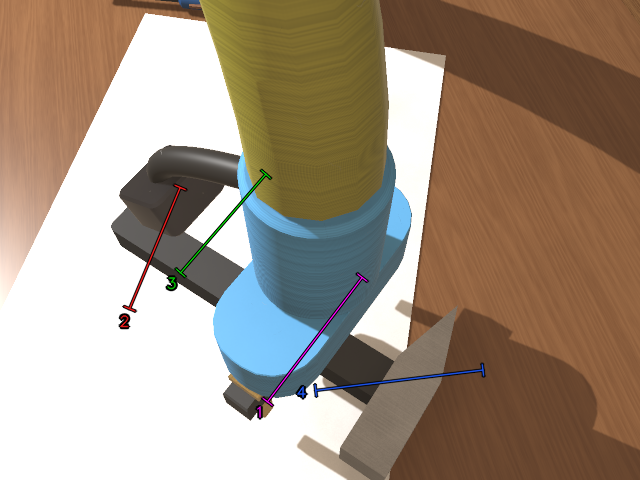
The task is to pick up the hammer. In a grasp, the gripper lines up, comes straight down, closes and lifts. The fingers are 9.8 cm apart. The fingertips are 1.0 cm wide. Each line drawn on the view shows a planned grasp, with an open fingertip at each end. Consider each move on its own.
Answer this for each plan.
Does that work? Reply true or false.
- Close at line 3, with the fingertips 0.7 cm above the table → false
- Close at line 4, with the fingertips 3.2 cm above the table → false
